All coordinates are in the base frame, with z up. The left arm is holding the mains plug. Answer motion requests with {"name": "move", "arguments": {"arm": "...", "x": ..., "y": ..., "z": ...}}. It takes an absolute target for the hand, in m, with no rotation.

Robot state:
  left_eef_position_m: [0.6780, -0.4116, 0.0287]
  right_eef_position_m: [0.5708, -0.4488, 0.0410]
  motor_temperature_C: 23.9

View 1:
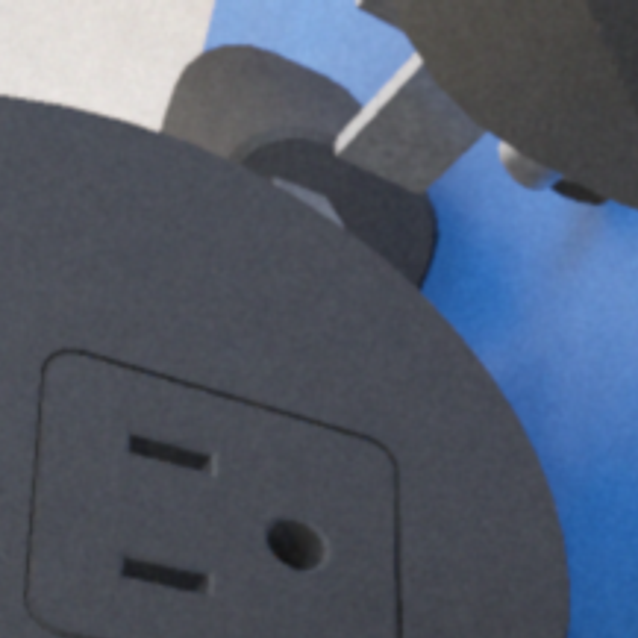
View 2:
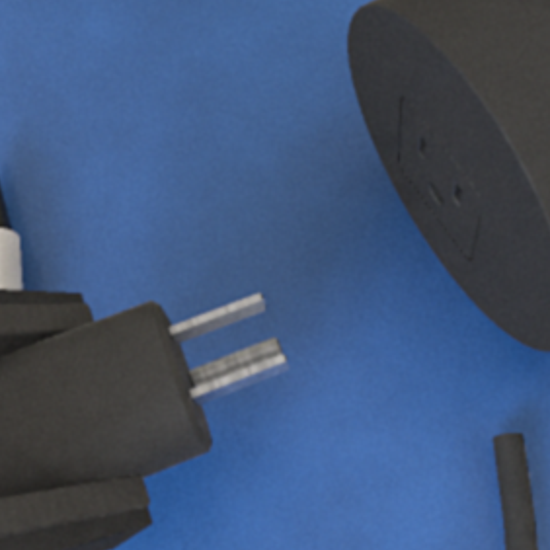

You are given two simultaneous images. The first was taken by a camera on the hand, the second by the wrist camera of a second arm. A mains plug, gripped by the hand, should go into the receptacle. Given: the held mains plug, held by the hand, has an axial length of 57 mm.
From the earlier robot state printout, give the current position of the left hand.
[0.6780, -0.4116, 0.0287]
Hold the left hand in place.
{"name": "move", "arguments": {"arm": "left", "x": 0.6780, "y": -0.4116, "z": 0.0287}}
